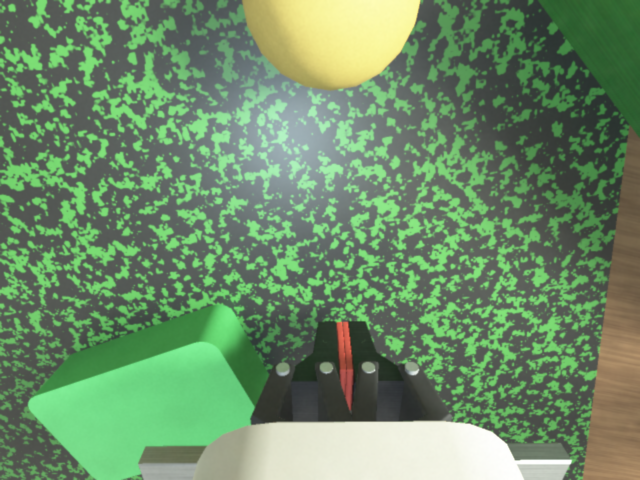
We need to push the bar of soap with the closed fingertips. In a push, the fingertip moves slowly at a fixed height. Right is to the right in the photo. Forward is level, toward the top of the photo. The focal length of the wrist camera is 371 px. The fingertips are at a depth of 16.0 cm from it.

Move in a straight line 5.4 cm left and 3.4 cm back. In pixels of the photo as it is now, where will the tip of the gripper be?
(223, 400)

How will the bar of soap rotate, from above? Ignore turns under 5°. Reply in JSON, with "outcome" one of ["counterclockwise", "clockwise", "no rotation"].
{"outcome": "clockwise"}
